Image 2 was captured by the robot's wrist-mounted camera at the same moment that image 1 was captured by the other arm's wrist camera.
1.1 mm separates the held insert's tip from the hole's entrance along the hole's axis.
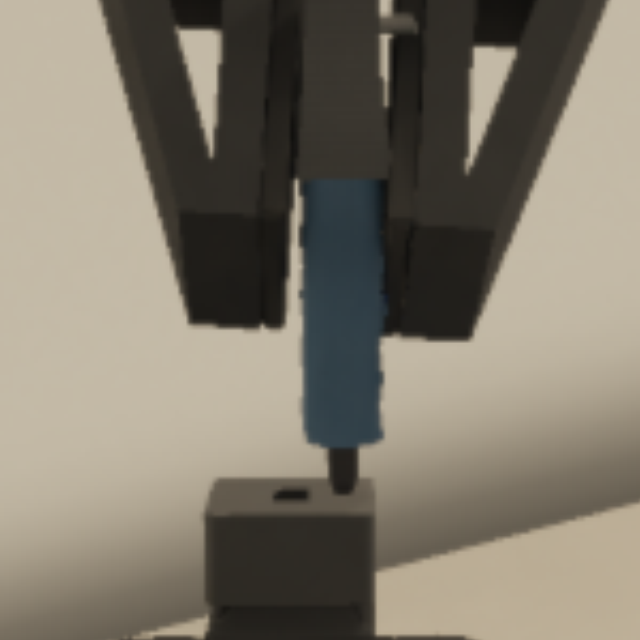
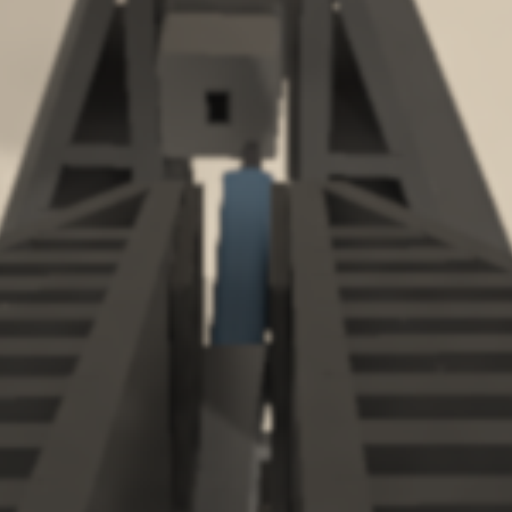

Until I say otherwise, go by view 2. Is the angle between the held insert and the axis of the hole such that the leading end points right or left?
left
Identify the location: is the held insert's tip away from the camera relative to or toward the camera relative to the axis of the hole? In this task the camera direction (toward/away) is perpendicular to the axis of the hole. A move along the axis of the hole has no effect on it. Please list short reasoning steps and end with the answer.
View 2: leading end at (253, 147), hole at (218, 107)
View 1: leading end at (342, 488), hole at (291, 495)
Let g be the gap along the axis, d the offset away from view 2's camera, and s the offset to the right in view 2
s ≈ 3.5 mm
In view 2 it looks 3.0 mm out along the axis: 0.66 g + 0.75 d - 0.01 s = 3.0
In view 1 it looks 0.4 mm out along the axis: 0.98 g - 0.19 d - 0.02 s = 0.4
Solving: g = 1.1 mm, d = 3.1 mm
So: away
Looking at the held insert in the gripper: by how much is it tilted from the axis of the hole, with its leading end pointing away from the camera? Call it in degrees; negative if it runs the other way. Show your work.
Leading end at (253, 147)
30 mm back along its center line: (229, 467)
If it were straight, that would be at (226, 409)
The difference has a component of 68.7 px away from the camera
At about 8.29 px/mm, that's 68.7 / 8.29 = 8.3 mm
Its tail end leans asin(8.3 / 30) = 16° that way, so its leading end points toward the camera
So: -16
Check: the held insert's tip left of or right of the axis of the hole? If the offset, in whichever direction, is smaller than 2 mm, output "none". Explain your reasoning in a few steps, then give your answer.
Leading end at (253, 147), hole at (218, 107)
Gap along the axis ≈ 1.1 mm
Pushed straight in, it lands at (254, 138)
Its miss has a component of 39.6 px right
Scale that way ≈ 11.31 px/mm
Offset = 39.6 / 11.31 = 3.5 mm
So: right
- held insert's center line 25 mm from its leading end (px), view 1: (339, 89)
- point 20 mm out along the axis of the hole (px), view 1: (288, 171)
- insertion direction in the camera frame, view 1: [0.00, 0.98, 0.19]
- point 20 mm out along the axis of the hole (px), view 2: (197, 271)
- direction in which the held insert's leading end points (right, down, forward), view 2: [0.06, -0.82, 0.57]
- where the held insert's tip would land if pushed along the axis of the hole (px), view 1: (342, 506)
